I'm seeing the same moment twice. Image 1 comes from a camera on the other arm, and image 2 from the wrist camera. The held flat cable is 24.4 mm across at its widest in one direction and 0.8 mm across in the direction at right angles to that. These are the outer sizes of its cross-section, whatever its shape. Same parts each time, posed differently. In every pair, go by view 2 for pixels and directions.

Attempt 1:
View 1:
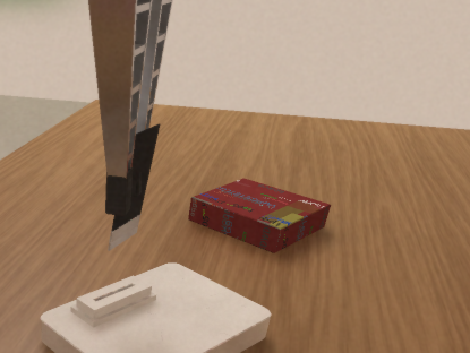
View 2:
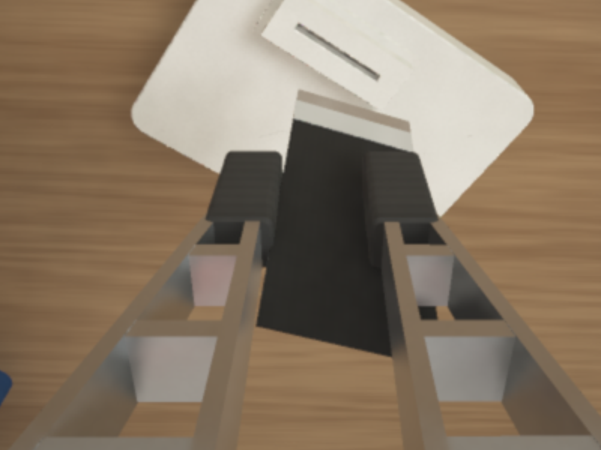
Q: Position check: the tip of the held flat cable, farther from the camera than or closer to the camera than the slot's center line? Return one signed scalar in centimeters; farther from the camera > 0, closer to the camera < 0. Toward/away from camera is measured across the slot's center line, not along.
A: 0.2

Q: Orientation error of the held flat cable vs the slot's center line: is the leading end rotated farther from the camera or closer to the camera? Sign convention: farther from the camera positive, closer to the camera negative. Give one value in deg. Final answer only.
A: -8

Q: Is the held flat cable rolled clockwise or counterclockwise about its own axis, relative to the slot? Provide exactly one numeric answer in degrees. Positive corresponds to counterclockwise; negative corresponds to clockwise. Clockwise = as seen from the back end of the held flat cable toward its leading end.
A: 16

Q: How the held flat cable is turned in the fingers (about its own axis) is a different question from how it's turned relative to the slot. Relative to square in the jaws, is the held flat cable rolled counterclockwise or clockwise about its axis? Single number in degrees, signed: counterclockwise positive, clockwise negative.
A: -17
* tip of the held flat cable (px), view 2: (354, 106)
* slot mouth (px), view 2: (338, 53)

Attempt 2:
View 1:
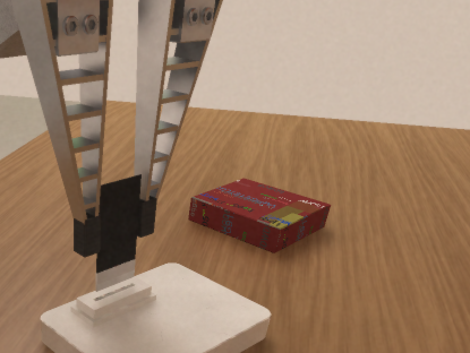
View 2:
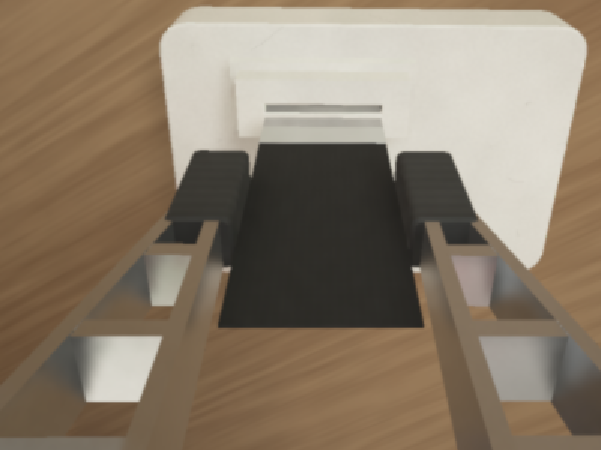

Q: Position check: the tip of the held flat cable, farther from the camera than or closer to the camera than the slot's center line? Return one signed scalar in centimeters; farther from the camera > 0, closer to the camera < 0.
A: 0.0

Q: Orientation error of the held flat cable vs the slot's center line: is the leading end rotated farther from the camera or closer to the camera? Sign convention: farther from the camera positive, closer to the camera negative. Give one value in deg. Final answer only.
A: 0

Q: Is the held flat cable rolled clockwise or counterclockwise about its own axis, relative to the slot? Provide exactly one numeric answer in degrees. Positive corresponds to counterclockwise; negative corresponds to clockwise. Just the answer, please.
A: 0

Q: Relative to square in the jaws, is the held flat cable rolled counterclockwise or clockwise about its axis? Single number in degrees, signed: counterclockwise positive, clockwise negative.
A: 0
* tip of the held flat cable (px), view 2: (323, 119)
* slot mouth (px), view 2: (323, 109)
